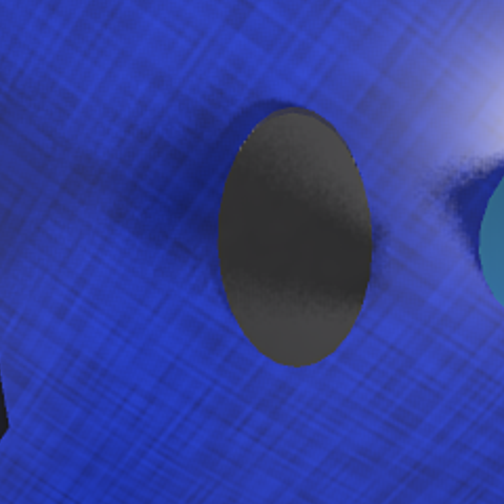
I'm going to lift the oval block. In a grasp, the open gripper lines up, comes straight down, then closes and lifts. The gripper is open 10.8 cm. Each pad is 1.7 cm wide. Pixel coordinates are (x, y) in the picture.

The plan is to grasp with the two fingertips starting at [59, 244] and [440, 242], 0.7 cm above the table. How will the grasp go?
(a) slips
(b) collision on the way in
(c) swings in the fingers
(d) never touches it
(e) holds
e
